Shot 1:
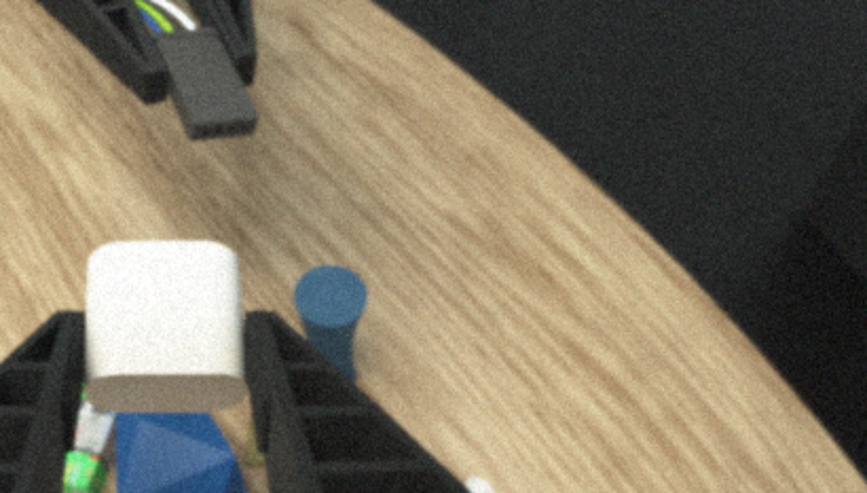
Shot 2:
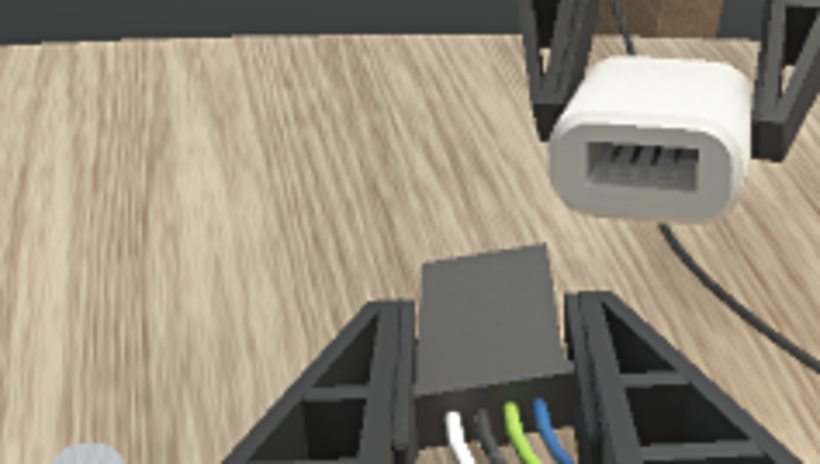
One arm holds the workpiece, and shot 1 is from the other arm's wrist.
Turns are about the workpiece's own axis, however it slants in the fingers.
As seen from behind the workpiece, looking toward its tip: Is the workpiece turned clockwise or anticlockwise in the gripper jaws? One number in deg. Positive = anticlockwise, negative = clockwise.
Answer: 7
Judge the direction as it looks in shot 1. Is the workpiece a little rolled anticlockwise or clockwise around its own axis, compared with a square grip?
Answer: clockwise
